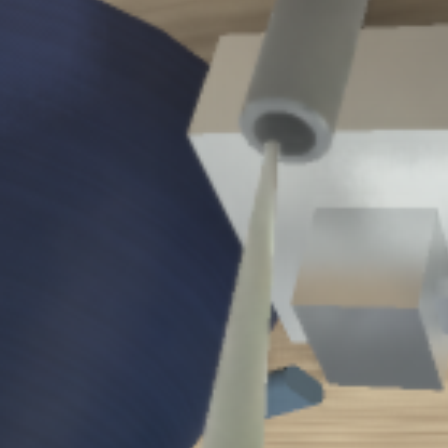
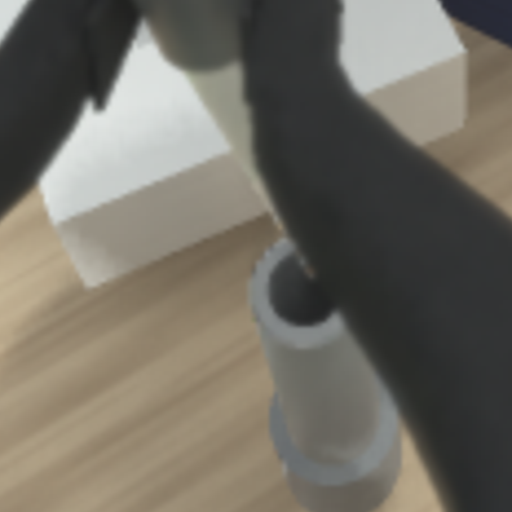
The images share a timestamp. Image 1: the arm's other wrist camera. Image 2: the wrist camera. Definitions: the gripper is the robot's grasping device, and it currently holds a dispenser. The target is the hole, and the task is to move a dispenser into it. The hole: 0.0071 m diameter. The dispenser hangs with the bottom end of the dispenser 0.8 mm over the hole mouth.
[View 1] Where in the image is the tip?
(272, 144)
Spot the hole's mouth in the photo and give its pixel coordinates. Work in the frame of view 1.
(284, 134)
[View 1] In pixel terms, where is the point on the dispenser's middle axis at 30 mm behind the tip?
(239, 394)
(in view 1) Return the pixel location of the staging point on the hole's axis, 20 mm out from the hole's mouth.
(242, 283)
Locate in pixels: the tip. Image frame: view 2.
(317, 271)
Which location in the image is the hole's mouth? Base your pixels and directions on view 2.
(306, 287)
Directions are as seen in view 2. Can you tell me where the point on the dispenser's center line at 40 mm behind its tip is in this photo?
(213, 32)
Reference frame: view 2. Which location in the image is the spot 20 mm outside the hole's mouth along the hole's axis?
(287, 200)
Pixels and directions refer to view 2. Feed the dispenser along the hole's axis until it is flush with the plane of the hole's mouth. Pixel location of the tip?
(317, 274)
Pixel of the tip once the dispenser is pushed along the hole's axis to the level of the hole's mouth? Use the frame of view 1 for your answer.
(274, 138)
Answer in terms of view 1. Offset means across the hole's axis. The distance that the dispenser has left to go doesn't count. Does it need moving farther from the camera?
No.
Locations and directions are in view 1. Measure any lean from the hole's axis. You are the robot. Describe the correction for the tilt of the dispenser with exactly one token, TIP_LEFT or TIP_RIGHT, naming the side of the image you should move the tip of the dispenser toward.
TIP_RIGHT
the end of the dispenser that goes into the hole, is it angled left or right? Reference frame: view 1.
left
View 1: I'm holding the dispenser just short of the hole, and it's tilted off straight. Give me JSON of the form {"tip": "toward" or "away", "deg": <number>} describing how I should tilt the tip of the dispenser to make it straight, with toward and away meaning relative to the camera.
{"tip": "away", "deg": 4}
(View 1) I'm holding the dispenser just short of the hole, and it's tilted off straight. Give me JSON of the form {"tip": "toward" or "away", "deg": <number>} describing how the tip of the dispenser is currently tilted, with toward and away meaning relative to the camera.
{"tip": "toward", "deg": 4}
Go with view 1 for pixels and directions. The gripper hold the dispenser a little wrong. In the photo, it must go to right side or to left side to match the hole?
Right side
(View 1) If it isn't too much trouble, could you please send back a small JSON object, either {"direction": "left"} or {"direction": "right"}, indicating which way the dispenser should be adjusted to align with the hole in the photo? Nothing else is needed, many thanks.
{"direction": "right"}
